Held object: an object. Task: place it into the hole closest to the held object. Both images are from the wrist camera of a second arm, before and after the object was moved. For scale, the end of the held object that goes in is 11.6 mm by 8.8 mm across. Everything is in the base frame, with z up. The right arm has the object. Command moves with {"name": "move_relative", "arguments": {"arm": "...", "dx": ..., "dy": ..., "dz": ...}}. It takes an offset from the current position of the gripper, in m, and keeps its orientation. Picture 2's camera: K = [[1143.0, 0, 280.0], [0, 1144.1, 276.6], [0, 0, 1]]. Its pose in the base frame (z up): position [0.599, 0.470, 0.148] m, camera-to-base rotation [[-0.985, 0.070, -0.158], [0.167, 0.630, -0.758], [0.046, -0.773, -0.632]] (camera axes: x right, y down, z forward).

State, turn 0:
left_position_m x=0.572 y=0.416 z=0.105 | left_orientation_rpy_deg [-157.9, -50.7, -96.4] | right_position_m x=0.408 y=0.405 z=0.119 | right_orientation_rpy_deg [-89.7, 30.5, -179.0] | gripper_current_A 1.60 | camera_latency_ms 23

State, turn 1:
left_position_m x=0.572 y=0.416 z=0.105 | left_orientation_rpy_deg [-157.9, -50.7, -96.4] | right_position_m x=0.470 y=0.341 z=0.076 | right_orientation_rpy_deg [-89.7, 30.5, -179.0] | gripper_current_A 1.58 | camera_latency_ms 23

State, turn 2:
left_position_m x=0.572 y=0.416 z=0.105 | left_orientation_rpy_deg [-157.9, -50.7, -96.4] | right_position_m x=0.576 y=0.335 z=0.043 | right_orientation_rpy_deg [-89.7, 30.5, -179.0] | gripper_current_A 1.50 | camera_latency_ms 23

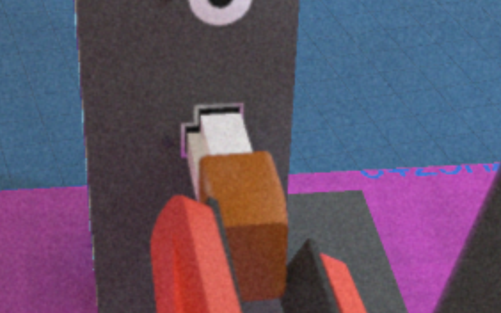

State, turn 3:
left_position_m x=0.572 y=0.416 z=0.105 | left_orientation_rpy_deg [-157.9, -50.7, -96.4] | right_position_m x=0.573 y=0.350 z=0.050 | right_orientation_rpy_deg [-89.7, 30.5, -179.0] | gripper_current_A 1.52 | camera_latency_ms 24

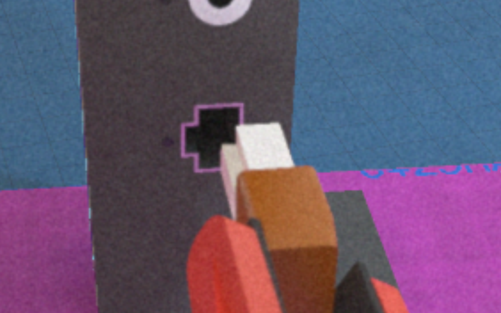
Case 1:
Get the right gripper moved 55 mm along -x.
{"name": "move_relative", "arguments": {"arm": "right", "dx": -0.055, "dy": 0.000, "dz": 0.000}}
